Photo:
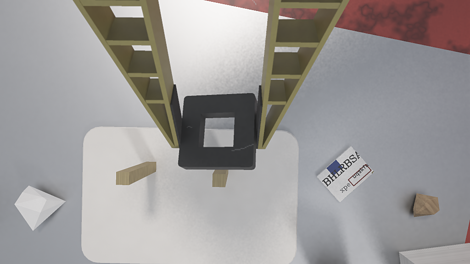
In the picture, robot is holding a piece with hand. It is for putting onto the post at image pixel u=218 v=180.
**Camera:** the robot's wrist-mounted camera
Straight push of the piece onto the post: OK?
Not yet. Swing the piece's back end 12 degrees to the right and 16 degrees toward the bottom of the picture, pivoting on its leading end. Move the piece 0.0030 m to the left and 0.0246 m toward the bottom of the picture. Then push it straight on.
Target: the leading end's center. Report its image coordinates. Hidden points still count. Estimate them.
(220, 133)
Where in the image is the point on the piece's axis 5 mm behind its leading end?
(217, 130)
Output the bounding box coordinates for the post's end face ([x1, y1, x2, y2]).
[212, 173, 225, 187]
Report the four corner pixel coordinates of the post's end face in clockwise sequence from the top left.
(212, 173), (225, 174), (225, 187), (212, 186)
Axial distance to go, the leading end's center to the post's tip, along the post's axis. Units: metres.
Can't tell exactly when looking along the axis: probably 0.0270 to 0.0450 m. A look from the side would help.
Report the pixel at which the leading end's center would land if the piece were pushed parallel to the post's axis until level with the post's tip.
(224, 133)
